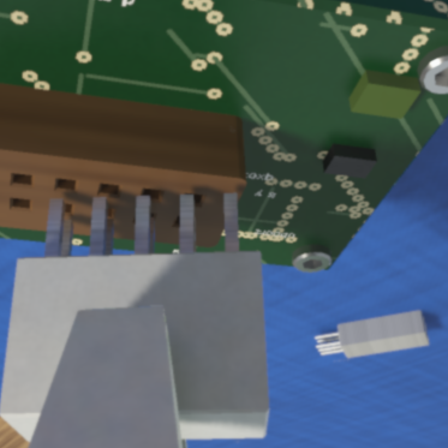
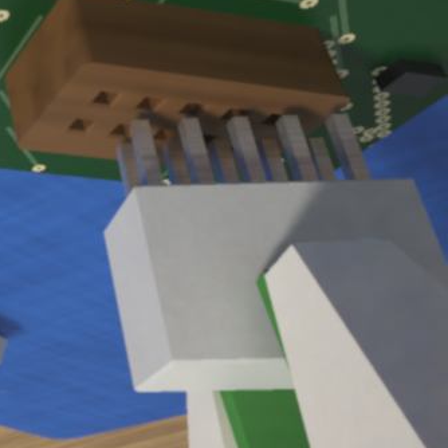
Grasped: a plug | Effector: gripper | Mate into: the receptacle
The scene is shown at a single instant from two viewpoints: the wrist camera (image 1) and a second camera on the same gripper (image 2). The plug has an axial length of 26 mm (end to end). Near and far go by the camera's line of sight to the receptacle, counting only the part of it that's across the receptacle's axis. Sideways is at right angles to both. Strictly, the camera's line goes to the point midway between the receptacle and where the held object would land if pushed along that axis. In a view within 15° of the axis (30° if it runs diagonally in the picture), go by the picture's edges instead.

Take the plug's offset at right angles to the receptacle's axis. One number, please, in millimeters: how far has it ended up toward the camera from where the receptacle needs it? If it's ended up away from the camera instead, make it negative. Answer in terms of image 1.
+0.9 mm
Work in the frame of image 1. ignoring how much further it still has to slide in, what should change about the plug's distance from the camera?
make it farther
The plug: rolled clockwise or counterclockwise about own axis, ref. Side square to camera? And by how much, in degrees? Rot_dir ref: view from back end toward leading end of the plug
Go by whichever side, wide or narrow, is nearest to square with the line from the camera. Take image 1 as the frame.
counterclockwise, 7°
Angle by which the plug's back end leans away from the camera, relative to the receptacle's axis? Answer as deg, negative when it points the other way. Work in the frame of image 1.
4
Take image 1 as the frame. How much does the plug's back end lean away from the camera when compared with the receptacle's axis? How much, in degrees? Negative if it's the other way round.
4
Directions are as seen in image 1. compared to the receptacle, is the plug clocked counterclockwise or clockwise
counterclockwise
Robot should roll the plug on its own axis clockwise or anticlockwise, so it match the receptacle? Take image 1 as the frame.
clockwise
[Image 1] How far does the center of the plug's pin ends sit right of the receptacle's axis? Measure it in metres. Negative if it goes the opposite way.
0.0047
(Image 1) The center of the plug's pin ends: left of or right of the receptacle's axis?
right
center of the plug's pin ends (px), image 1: (146,210)
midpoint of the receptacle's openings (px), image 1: (107,202)
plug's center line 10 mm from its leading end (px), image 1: (143,286)
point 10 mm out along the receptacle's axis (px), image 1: (103,274)
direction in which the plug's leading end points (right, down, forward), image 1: [-0.01, -0.88, 0.48]
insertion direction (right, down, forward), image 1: [-0.02, -0.85, 0.53]
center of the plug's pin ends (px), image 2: (227,132)
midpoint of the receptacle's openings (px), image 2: (178,124)
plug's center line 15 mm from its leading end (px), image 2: (265,263)
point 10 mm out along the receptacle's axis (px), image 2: (203,205)
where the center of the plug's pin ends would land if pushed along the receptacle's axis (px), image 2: (223,121)
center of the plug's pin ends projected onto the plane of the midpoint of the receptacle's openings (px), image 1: (146,200)
